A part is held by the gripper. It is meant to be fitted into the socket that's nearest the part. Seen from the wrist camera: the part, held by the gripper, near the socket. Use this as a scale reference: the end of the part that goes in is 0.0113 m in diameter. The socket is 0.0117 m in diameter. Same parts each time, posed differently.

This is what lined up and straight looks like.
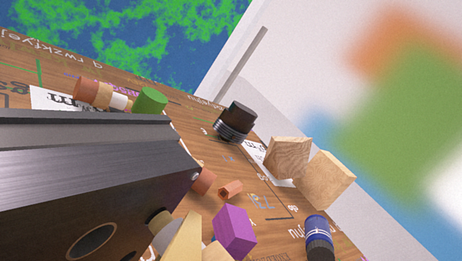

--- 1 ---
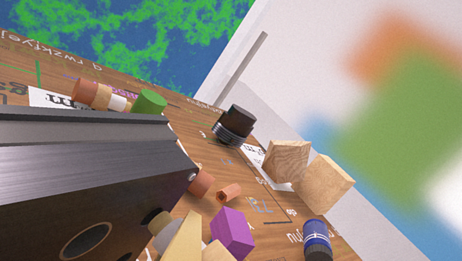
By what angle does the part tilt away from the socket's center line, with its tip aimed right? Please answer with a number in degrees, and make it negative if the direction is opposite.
-2
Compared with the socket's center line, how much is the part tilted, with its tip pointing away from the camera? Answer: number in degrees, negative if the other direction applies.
-1
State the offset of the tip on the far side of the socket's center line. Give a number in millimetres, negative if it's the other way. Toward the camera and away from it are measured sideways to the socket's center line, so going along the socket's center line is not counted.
1.2
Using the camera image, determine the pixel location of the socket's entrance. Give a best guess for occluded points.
(152, 217)
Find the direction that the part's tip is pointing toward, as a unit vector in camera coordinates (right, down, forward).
[-0.70, -0.62, 0.35]

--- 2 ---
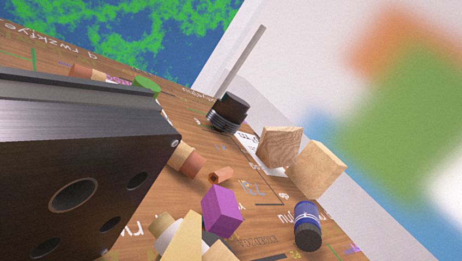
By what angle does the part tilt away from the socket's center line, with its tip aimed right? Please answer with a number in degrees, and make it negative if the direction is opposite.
-4
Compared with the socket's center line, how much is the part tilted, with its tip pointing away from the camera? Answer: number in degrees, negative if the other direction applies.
-5
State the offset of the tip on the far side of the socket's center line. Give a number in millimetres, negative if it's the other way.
-0.2
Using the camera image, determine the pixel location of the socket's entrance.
(137, 180)
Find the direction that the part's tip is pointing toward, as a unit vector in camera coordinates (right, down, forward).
[-0.72, -0.64, 0.26]
